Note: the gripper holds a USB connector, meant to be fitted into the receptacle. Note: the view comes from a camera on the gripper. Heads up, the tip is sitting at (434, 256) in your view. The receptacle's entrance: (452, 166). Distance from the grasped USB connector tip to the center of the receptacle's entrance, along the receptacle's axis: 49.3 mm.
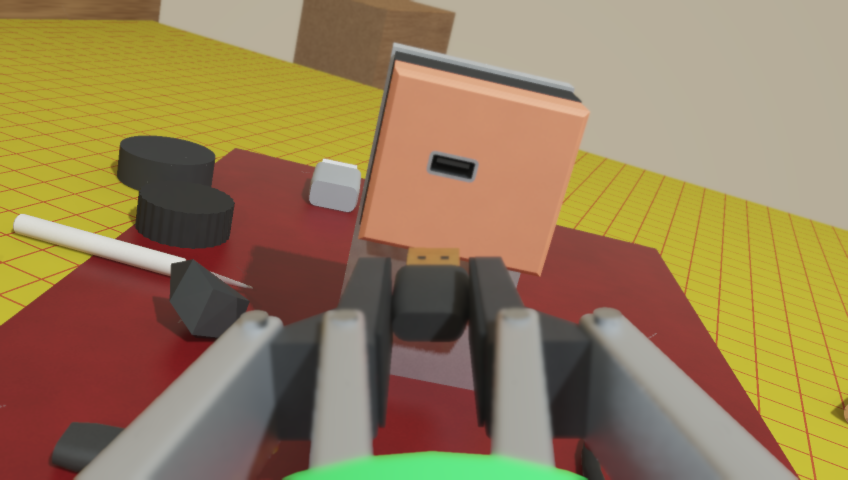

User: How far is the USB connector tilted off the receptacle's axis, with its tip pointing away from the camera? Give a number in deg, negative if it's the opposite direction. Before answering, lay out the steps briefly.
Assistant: If it were straight, the USB connector would be seen about 22° from end-on
It's seen about 25° from end-on
Its rear end leans 25 - 22 = 3° further from the camera, so its tip points nearer to the camera
Final answer: -3
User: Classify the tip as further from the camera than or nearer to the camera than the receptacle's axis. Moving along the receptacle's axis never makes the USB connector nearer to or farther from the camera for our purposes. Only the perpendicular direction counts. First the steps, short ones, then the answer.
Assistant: Tip at (434, 256), receptacle at (452, 166)
Gap along the axis ≈ 49.3 mm
Pushed straight in, it lands at (429, 194)
Its miss has a component of 24.8 px further from the camera
Scale that way ≈ 3.29 px/mm
Offset = 24.8 / 3.29 = 7.5 mm
Final answer: Further
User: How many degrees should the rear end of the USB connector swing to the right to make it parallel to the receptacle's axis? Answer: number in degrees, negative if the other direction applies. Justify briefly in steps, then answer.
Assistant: Tip at (434, 256)
30 mm back along its center line: (428, 319)
If it were straight, that would be at (438, 311)
The difference has a component of 10.2 px to the left
At about 4.99 px/mm, that's 10.2 / 4.99 = 2.0 mm
Its rear end leans asin(2.0 / 30) = 4° that way, so its tip points to the right
Final answer: 4
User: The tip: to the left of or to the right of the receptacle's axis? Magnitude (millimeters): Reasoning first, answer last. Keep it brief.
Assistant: Tip at (434, 256), receptacle at (452, 166)
Gap along the axis ≈ 49.3 mm
Pushed straight in, it lands at (429, 194)
Its miss has a component of 26.0 px to the left
Scale that way ≈ 3.42 px/mm
Offset = 26.0 / 3.42 = 7.6 mm
Final answer: Left, 7.6 mm
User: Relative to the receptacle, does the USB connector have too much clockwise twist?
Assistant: No.
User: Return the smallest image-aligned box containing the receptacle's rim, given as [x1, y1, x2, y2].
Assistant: [429, 153, 475, 179]
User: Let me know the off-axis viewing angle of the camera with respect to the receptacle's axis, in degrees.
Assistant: 15°
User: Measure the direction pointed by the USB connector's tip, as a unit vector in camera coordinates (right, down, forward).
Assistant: [0.05, -0.40, 0.91]
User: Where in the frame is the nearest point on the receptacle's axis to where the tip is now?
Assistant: (462, 222)
